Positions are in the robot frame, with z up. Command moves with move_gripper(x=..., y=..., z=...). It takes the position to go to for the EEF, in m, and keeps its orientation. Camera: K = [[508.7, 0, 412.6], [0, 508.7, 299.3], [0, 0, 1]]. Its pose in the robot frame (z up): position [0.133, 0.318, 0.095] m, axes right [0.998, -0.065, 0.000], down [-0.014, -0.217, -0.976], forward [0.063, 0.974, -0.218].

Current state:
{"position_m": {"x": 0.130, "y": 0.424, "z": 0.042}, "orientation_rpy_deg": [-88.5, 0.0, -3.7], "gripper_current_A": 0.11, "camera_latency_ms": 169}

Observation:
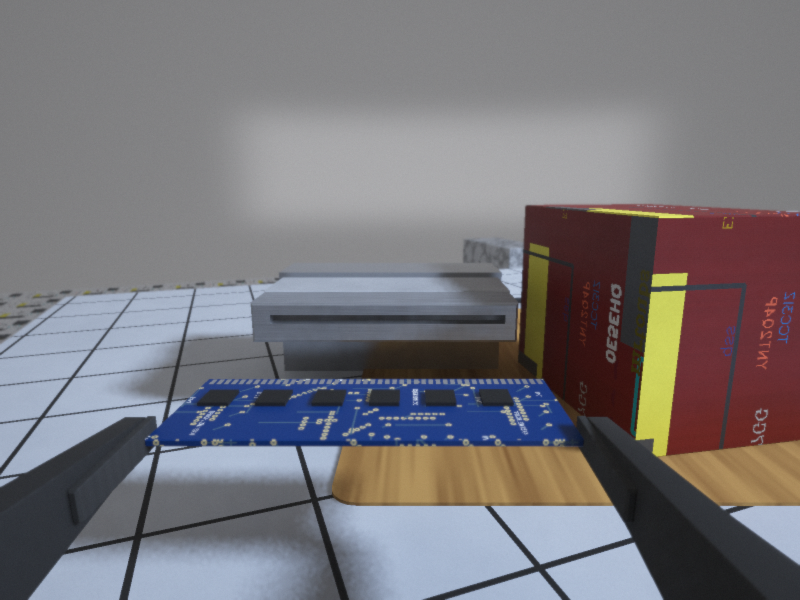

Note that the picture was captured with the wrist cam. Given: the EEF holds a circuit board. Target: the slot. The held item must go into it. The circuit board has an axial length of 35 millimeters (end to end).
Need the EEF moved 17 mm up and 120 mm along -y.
move_gripper(x=0.130, y=0.304, z=0.059)

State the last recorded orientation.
[-88.5, 0.0, -3.7]
